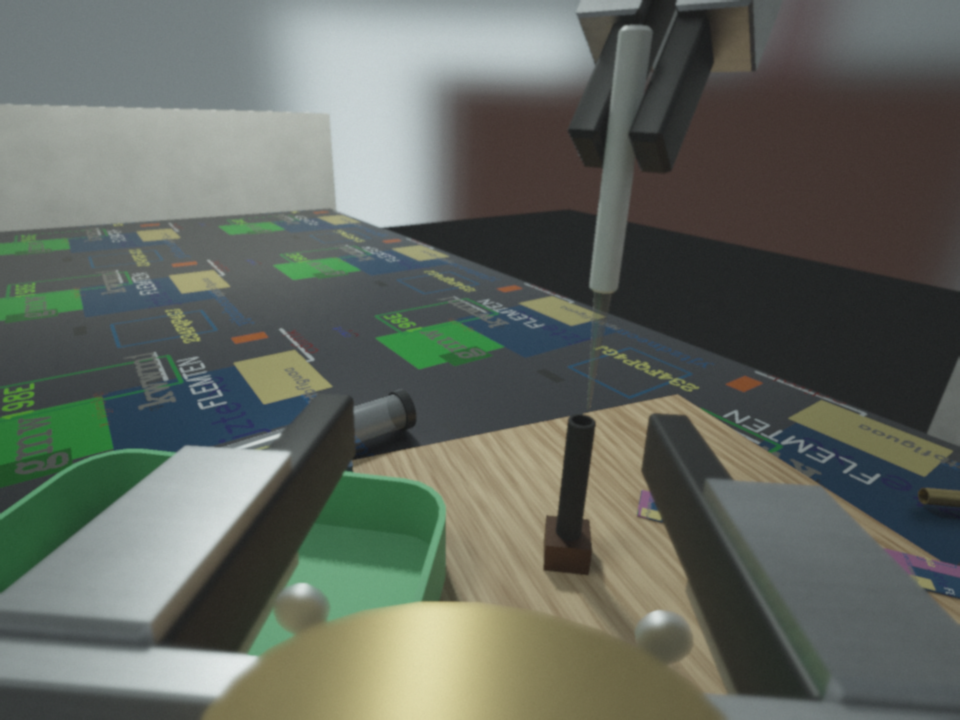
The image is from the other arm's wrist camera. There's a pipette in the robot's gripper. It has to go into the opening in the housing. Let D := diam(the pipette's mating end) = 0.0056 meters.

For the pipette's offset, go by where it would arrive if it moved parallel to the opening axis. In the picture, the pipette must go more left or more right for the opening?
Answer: More left
